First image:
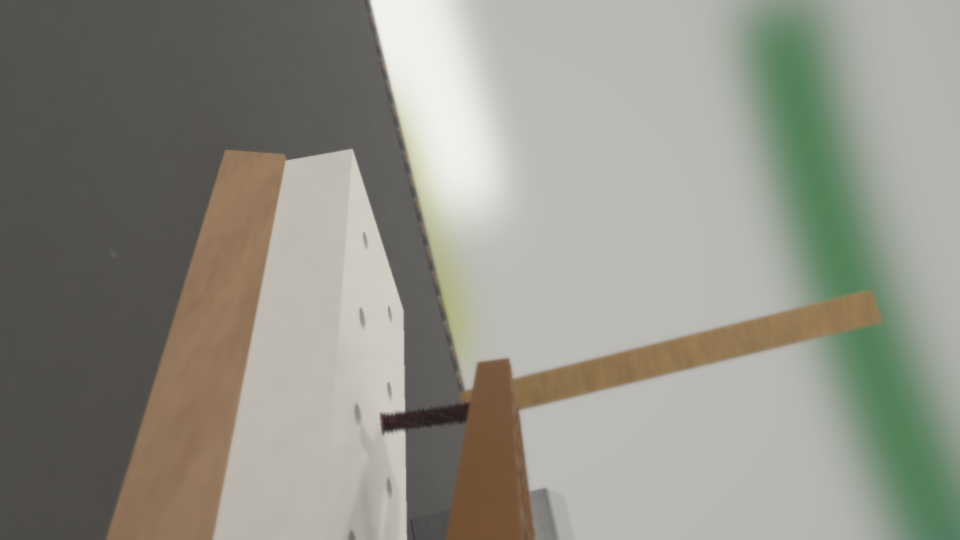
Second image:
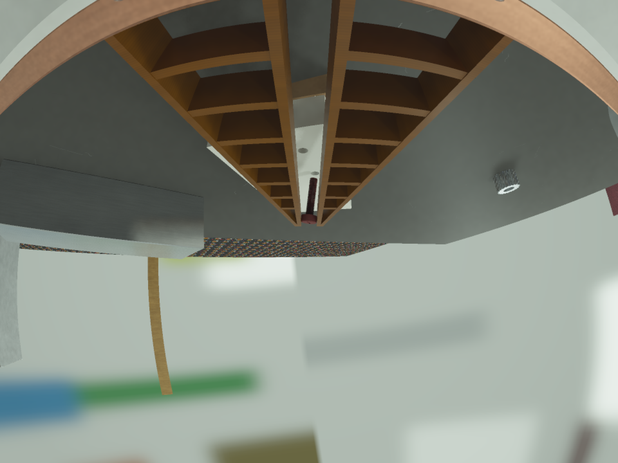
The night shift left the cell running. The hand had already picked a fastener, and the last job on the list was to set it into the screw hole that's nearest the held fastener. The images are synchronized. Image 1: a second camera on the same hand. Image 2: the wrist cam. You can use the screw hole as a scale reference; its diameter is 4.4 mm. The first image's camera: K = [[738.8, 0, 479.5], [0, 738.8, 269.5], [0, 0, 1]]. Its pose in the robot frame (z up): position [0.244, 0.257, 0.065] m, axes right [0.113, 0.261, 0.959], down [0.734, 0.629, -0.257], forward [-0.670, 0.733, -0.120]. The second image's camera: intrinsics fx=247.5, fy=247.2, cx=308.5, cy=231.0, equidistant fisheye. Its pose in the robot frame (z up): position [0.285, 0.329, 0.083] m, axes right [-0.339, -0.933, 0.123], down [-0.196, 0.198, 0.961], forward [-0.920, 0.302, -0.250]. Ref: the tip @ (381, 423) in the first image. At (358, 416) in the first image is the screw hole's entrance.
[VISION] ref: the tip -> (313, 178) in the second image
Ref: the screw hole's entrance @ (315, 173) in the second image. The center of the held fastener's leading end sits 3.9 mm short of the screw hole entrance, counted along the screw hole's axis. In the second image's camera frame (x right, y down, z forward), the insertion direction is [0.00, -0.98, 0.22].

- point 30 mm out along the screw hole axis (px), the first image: (535, 387)
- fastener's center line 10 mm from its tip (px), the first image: (441, 415)
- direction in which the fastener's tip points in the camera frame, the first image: [-0.99, 0.11, -0.10]
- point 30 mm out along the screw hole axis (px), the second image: (315, 231)
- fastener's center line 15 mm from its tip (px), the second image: (310, 208)
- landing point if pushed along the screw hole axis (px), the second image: (313, 171)
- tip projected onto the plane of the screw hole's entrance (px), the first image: (357, 427)
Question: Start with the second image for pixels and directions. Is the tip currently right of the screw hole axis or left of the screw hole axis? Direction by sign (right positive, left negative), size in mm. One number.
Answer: -0.6
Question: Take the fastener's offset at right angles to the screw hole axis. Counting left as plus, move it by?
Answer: -0.6 mm
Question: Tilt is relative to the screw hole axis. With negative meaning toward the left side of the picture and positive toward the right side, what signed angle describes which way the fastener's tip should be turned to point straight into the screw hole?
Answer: -7°
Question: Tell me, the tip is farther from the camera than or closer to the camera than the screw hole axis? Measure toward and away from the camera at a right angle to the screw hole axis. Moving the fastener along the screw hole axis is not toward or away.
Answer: closer
